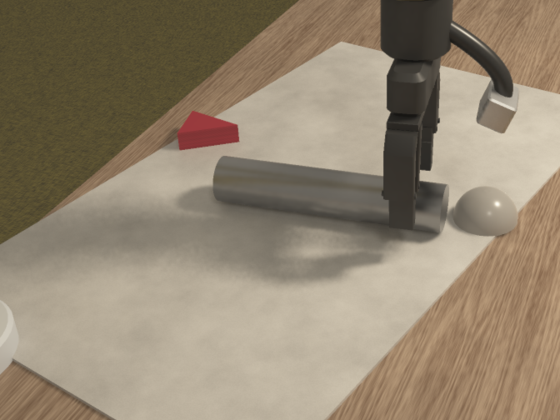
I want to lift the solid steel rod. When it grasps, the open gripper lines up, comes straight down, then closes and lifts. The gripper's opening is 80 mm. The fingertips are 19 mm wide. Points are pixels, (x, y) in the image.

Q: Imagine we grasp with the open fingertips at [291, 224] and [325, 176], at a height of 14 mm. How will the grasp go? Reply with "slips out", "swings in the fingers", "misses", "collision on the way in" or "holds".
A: swings in the fingers
